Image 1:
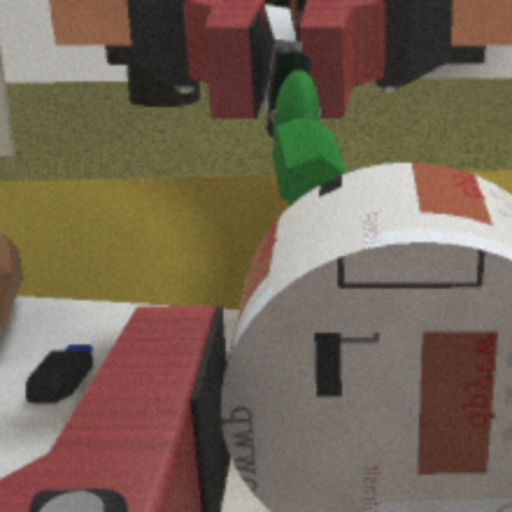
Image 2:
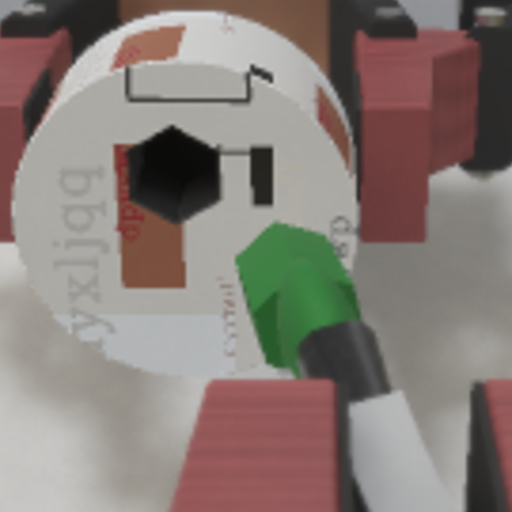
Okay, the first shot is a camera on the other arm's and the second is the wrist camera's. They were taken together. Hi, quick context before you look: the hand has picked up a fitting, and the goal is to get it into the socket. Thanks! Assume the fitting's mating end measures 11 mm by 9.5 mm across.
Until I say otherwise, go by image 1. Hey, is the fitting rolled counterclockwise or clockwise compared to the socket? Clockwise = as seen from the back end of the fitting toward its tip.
counterclockwise
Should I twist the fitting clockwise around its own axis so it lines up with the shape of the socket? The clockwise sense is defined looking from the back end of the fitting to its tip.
yes
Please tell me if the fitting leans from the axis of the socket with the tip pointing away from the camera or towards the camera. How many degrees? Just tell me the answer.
away, 6 degrees
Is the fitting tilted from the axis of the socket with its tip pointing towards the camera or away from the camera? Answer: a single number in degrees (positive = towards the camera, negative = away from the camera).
-6
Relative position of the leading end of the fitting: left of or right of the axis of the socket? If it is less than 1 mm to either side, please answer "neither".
left
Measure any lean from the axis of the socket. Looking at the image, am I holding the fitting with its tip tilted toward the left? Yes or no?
No
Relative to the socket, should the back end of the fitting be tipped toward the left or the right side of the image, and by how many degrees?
Toward the right side, 10 degrees
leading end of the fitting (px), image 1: (314, 186)
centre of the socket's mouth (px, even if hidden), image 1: (414, 266)
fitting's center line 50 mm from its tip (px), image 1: (281, 72)
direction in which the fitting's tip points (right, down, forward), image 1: [0.20, 0.50, -0.84]
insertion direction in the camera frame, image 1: [0.03, 0.43, -0.90]
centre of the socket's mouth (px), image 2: (174, 176)
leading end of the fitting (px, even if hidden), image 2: (285, 269)
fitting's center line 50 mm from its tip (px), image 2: (391, 510)
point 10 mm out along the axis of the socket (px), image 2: (166, 208)
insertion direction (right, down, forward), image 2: [-0.02, -0.46, 0.89]
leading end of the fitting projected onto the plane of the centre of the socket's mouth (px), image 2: (289, 175)
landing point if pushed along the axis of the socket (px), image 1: (306, 266)
